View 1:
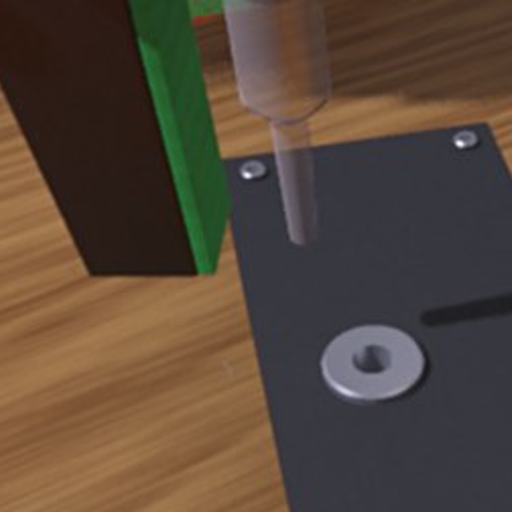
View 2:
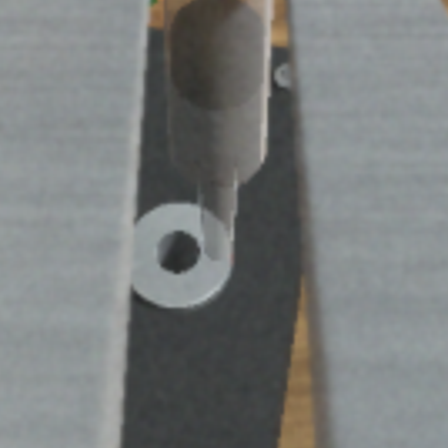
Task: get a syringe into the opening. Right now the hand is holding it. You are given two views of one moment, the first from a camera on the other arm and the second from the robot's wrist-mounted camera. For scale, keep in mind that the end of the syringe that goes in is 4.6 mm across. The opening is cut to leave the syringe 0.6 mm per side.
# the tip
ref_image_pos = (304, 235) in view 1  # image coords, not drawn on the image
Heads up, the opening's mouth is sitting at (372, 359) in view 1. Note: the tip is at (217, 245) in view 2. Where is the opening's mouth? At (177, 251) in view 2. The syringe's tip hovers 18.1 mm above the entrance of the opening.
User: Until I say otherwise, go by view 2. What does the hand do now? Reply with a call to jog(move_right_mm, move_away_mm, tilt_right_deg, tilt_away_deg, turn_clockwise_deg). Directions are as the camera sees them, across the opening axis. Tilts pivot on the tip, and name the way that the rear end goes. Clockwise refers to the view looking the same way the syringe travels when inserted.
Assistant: jog(-4.9, 8.6, -1, -1, 0)
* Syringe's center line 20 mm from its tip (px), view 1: (287, 105)
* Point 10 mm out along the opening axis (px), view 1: (368, 308)
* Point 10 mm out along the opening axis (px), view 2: (175, 214)
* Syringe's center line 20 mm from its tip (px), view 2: (217, 153)
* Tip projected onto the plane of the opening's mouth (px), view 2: (218, 314)
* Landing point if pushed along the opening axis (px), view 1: (316, 333)
